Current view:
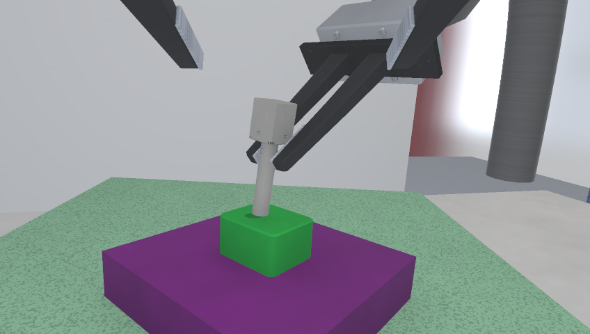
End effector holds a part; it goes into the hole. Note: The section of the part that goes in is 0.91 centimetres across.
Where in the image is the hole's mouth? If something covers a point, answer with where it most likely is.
[253, 214]
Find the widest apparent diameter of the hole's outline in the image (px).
17
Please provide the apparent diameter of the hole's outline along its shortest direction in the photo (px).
6
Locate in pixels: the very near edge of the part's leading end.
[259, 216]
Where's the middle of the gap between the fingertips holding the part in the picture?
[264, 162]
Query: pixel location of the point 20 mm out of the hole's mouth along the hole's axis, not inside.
[254, 180]
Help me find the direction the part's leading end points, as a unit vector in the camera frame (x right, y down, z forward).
[-0.15, 0.96, 0.23]
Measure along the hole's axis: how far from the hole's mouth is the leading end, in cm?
0.24 cm
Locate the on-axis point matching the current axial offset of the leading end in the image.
[253, 210]
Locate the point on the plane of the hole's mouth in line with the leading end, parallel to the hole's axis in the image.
[259, 217]
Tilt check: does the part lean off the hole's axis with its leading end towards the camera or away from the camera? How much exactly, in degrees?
1 degree away
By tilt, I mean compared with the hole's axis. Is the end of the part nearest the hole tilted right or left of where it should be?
left
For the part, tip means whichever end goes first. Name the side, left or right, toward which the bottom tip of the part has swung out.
left
